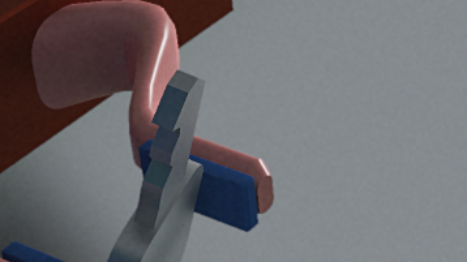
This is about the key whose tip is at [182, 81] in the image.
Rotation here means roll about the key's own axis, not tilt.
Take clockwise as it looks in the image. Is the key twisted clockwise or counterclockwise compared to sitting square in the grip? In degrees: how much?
Counterclockwise, 16 degrees

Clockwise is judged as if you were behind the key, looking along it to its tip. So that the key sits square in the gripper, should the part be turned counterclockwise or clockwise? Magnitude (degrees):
Counterclockwise, 16 degrees

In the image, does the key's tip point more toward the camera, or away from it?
Toward
